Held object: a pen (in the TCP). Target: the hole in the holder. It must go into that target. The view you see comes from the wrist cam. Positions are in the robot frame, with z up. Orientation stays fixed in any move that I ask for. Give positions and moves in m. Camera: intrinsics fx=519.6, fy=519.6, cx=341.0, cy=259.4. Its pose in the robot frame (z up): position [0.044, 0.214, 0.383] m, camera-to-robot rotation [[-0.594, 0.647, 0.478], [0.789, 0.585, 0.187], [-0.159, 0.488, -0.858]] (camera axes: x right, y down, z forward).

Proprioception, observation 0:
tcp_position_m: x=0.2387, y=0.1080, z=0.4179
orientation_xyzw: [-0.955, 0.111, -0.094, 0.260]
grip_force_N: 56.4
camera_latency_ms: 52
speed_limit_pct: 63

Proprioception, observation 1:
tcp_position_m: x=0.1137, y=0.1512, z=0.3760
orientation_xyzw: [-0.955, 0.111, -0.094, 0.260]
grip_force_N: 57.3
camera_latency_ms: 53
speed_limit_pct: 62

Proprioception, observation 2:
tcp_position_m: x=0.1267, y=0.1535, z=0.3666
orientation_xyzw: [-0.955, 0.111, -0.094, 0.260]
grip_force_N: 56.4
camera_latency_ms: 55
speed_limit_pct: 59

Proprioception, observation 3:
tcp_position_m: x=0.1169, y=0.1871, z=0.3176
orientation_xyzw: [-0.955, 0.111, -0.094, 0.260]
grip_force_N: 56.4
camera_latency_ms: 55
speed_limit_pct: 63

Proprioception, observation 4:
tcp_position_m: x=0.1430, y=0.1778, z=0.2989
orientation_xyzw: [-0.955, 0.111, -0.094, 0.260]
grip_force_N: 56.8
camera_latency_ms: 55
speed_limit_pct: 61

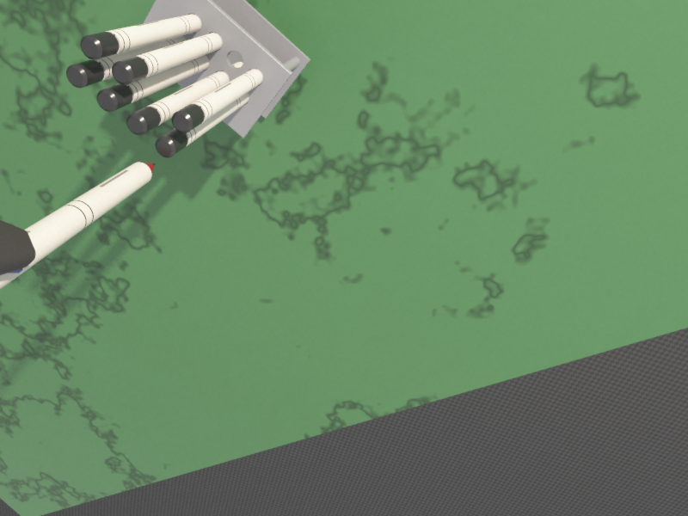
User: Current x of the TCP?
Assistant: 0.1430 m
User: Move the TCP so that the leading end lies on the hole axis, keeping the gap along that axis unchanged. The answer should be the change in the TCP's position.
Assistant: x=-0.0222, y=-0.0106, z=0.0000
